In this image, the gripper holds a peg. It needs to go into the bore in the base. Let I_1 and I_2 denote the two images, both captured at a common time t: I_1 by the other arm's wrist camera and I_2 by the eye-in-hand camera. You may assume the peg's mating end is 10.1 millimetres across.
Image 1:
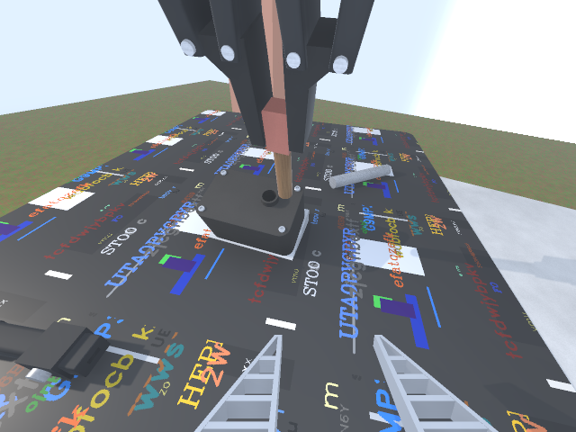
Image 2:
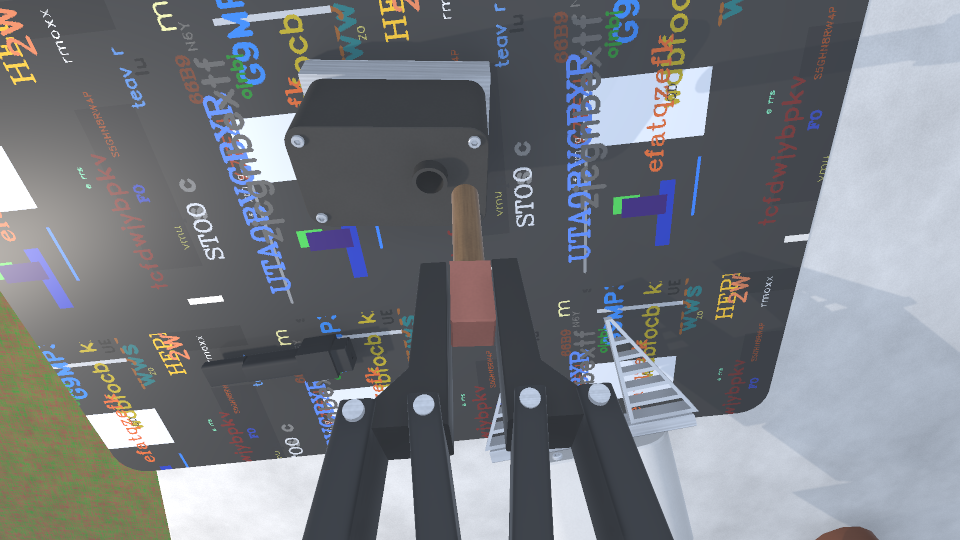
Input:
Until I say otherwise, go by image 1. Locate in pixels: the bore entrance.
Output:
[269, 195]
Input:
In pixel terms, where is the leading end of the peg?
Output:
[285, 193]
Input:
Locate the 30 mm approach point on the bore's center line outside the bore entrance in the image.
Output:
[261, 167]
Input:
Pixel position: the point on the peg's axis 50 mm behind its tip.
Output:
[280, 132]
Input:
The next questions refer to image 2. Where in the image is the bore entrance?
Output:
[429, 182]
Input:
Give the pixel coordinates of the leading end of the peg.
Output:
[464, 195]
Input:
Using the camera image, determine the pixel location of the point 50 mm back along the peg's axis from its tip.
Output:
[470, 295]
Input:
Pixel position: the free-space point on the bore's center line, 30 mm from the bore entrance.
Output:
[425, 236]
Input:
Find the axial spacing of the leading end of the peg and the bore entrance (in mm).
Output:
8 mm
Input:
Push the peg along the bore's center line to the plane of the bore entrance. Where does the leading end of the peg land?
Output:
[464, 182]
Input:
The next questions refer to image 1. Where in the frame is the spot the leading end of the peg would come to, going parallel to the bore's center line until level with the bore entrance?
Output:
[286, 199]
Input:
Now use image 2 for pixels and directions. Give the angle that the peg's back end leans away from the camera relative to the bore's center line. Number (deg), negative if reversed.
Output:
-2
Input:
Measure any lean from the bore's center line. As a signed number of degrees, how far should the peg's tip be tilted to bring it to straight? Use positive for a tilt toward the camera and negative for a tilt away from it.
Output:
+2°
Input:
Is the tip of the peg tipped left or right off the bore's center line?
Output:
Left
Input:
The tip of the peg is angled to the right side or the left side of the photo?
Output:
It is angled to the left side.
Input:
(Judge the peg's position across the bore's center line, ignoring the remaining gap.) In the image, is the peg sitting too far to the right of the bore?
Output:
Yes
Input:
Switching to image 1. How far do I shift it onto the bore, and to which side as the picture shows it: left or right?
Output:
12 mm to the left
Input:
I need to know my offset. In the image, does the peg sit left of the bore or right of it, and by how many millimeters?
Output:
Right of it, 12 mm
